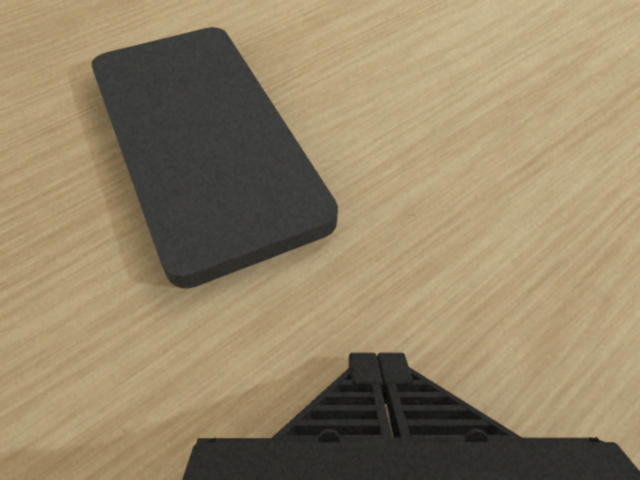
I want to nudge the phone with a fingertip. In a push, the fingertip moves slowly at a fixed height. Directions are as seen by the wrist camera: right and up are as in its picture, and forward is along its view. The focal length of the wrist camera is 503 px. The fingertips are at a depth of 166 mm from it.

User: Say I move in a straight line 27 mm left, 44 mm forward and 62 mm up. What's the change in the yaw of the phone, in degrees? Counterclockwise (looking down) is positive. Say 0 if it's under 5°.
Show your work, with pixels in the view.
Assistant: The push goes from [376, 362] to [300, 188].
In the view, it goes mostly up.
The center of mass is at [201, 133].
The push's line passes right of the center of mass.
Pushing up, right of the center of mass, turns it counterclockwise.
Answer: 7

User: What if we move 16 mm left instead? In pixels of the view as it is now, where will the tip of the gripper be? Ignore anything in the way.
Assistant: [327, 362]

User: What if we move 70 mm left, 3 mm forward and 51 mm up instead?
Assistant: [165, 208]

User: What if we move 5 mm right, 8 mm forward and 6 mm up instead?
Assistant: [388, 340]
